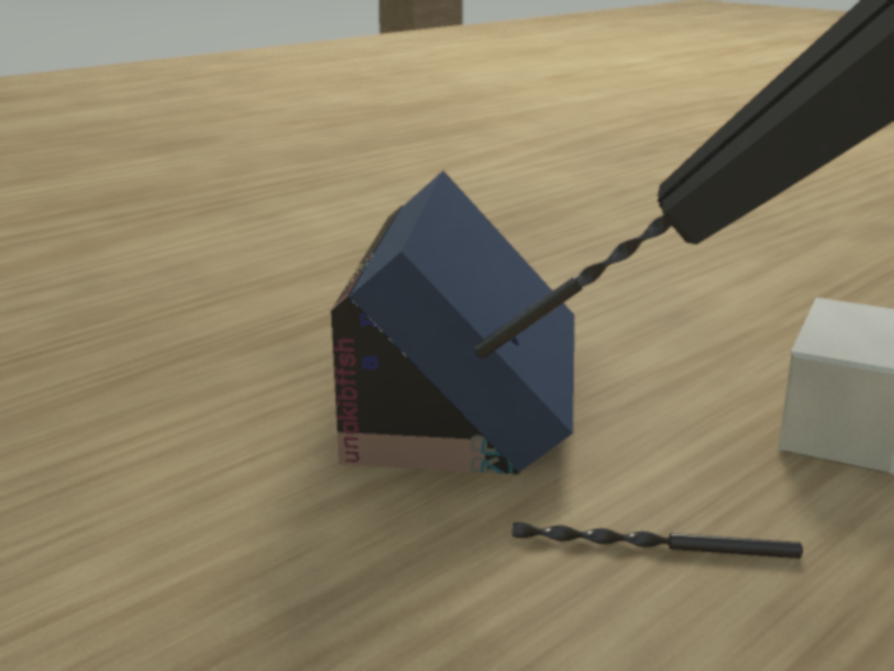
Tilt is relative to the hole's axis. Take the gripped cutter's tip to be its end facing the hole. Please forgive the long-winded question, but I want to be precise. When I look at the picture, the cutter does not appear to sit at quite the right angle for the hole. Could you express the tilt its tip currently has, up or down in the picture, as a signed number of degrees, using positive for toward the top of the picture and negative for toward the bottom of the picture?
+3°

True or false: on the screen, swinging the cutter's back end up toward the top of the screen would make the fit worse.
False

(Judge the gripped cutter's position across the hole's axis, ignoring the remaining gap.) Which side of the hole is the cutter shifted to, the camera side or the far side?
The camera side, 25.5 mm.

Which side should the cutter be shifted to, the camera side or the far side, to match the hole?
The far side, 25.5 mm.

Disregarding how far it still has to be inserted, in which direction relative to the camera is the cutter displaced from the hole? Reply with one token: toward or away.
toward

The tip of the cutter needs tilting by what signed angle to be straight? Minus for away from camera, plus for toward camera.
-3°

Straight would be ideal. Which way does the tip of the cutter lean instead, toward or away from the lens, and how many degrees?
Toward the lens, 3°

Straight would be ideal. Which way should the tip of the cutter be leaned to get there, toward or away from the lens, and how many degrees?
Away from the lens, 3°
